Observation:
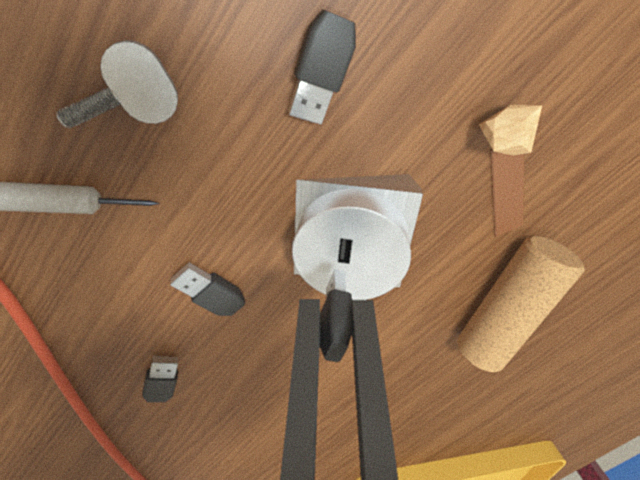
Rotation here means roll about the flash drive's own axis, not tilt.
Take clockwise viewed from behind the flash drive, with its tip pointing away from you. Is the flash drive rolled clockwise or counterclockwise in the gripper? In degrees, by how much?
17° clockwise
